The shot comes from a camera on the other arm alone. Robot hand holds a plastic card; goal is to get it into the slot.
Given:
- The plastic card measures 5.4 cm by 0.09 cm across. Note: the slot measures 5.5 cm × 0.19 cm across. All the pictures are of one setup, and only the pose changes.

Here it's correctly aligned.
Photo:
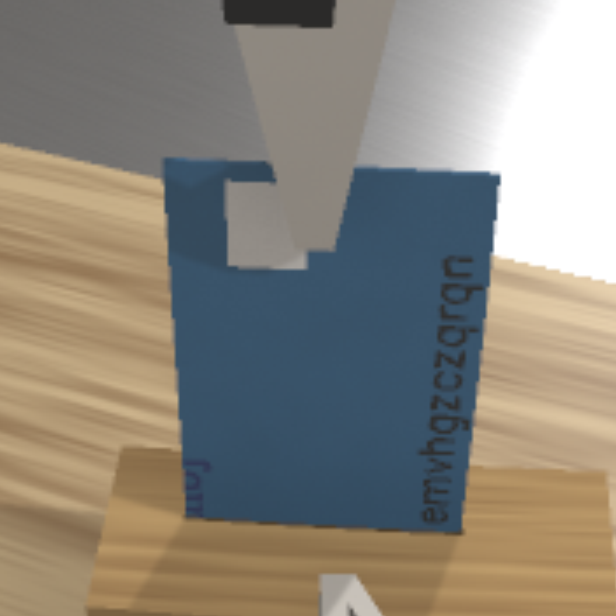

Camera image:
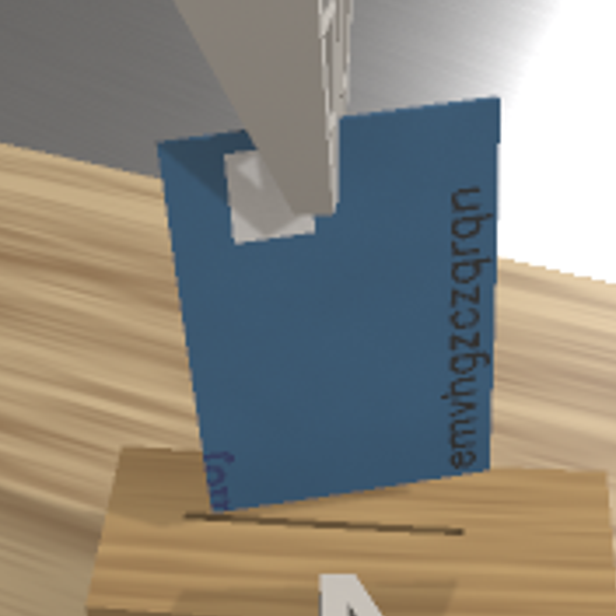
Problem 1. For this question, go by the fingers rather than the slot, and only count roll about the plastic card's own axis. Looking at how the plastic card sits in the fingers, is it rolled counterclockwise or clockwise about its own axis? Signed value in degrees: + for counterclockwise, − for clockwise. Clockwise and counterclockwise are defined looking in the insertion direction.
+20
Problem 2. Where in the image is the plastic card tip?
(351, 491)
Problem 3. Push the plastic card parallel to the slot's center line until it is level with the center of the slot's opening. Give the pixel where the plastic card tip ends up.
(350, 525)
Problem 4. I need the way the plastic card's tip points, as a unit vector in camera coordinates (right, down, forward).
[0.08, 0.79, 0.61]
